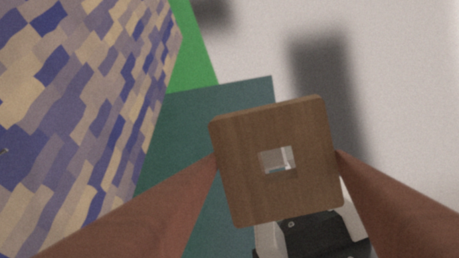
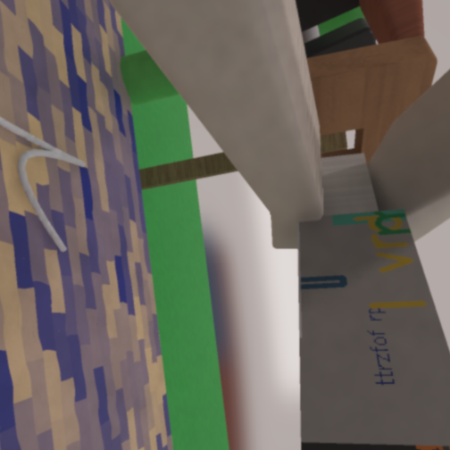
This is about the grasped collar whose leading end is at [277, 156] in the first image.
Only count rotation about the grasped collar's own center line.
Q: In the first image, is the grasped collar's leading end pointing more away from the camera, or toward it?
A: away

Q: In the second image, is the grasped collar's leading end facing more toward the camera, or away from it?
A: toward

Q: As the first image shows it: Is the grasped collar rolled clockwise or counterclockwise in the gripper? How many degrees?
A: counterclockwise, 12 deg
